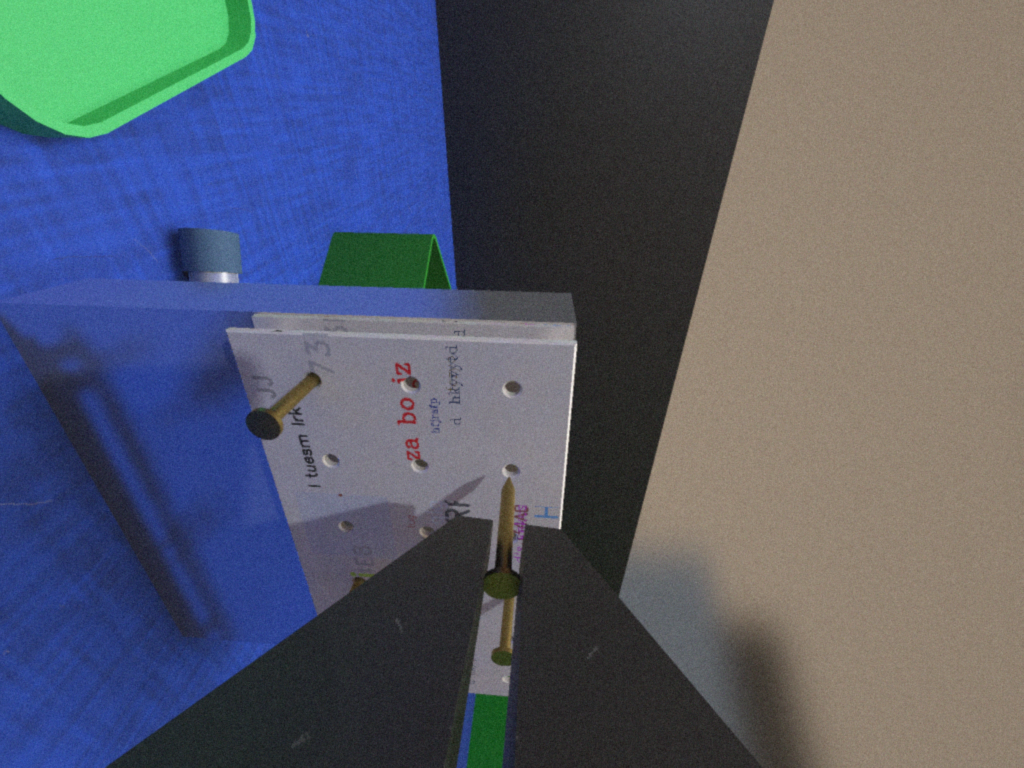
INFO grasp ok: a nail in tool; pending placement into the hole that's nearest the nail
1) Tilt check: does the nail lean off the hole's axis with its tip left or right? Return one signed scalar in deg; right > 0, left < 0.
-2
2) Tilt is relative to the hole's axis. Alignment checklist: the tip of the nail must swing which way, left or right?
right
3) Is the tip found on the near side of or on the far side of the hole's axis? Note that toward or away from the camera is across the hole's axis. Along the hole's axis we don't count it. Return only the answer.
Near side
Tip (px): [509, 477]
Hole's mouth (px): [511, 471]
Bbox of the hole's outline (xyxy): [504, 465, 518, 476]
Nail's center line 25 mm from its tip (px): [502, 579]
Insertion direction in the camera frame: [0.08, -0.46, 0.88]
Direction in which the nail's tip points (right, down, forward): [0.04, -0.45, 0.89]
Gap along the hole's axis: 7 mm
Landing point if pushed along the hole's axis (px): [511, 457]
